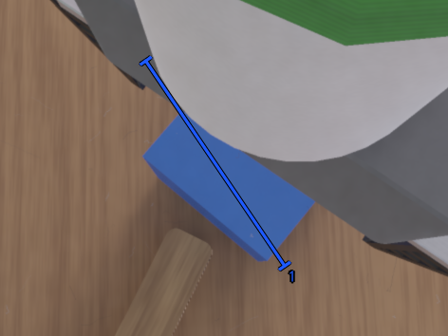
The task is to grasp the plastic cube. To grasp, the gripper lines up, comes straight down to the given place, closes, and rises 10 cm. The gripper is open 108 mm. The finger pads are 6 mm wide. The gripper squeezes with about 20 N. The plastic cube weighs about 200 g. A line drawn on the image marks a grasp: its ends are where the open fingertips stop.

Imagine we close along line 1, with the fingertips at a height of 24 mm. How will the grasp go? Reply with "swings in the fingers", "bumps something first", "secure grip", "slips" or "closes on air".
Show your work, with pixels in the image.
Open fingertips: [145, 60] and [284, 265]
Way in: clear.
The fingers overlap it by 36 mm from their tips.
Width at the pads: 61 mm
Once gripped, the pads press on it about 10° from head-on.
Weight: about 200 g
Center of mass: [252, 159], 14 mm horizontally from the middle of where it's gripped
The pads can hold that.
Answer: secure grip
